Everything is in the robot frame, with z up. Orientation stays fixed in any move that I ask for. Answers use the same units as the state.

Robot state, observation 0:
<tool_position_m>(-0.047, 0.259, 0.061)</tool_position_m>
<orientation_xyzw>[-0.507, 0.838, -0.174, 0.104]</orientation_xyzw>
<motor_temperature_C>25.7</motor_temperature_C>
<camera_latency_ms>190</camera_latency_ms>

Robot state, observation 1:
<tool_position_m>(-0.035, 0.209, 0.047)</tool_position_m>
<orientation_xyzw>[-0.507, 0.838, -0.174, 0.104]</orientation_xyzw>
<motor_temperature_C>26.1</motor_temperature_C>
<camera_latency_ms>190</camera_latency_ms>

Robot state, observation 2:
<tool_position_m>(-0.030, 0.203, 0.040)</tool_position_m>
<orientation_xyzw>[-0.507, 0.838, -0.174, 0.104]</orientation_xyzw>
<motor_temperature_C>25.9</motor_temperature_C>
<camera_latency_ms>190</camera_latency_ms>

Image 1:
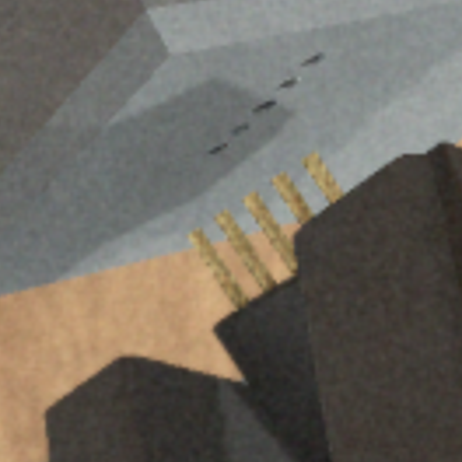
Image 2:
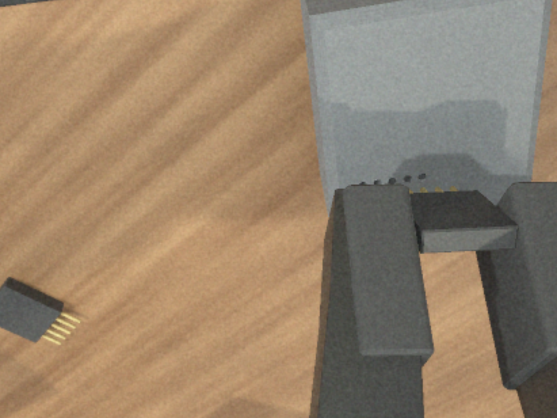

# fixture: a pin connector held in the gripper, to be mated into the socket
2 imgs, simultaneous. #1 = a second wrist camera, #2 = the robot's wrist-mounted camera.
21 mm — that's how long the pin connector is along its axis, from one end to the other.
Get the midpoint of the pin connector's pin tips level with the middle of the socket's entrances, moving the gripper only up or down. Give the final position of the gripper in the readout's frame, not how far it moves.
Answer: (-0.030, 0.203, 0.036)

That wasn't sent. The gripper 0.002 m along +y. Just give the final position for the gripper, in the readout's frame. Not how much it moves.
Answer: (-0.030, 0.205, 0.040)
